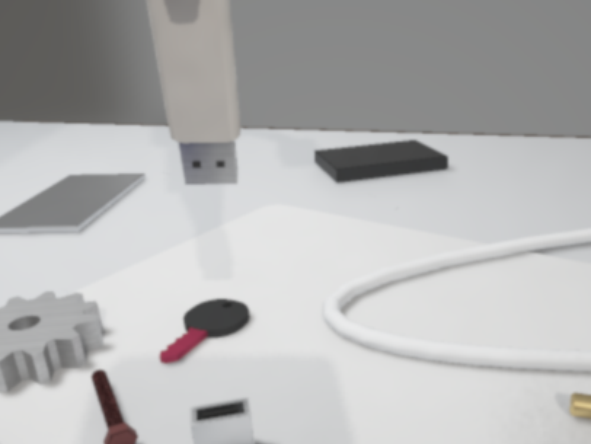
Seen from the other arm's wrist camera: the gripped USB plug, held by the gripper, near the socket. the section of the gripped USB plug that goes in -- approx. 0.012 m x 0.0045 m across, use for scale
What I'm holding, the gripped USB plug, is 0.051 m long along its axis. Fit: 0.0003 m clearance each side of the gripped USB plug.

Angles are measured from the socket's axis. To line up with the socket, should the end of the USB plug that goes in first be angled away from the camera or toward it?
toward
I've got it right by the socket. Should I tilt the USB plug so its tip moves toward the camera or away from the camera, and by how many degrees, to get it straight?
Tip toward the camera, 19°
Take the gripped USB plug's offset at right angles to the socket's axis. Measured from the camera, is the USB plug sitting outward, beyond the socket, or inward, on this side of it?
Outward
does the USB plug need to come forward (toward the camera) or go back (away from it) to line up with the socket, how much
forward, 4.0 mm
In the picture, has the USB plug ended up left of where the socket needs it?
No
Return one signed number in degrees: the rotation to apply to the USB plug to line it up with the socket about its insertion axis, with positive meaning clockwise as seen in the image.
-8
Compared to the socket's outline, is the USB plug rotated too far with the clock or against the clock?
with
